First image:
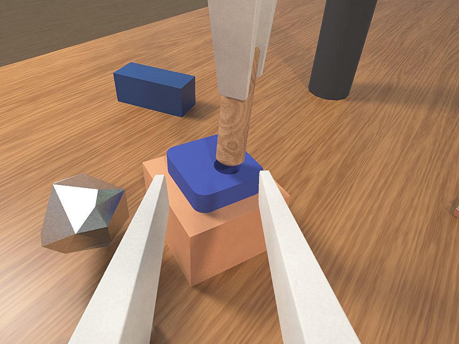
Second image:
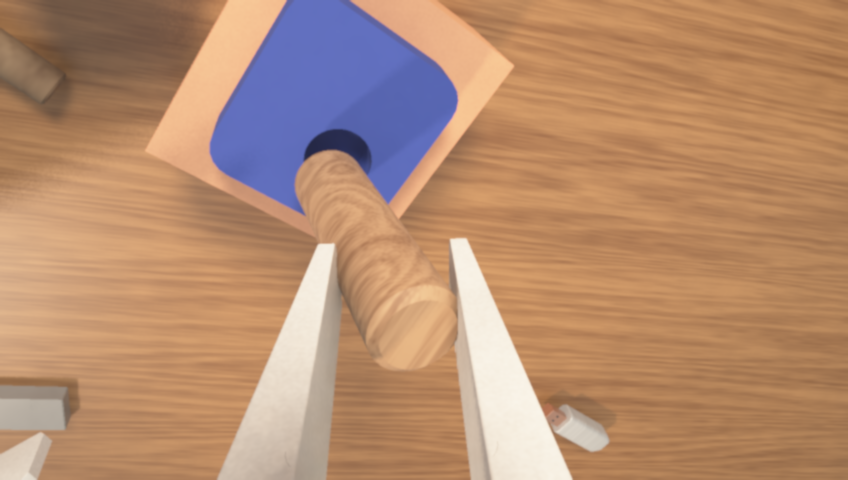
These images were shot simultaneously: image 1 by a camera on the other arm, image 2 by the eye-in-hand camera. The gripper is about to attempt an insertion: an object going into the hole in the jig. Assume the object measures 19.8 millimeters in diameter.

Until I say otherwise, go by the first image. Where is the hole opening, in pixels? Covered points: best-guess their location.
(227, 165)
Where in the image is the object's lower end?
(229, 160)
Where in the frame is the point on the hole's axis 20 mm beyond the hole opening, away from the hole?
(229, 142)
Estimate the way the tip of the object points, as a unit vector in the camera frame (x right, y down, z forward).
[-0.11, 0.87, 0.49]
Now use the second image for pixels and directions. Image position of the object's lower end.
(327, 180)
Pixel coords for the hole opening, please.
(337, 161)
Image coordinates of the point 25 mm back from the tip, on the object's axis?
(349, 217)
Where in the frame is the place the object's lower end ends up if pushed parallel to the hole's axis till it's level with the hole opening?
(326, 169)
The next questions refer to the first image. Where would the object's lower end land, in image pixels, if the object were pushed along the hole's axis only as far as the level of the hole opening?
(229, 169)
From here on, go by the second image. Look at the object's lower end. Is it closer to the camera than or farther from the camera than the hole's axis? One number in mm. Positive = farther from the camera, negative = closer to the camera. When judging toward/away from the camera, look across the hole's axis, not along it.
2.4
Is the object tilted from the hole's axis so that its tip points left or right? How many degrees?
11° left
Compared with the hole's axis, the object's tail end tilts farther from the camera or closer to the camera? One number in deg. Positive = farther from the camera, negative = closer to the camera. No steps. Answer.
-1
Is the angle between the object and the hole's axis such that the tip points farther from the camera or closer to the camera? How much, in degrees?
1° farther
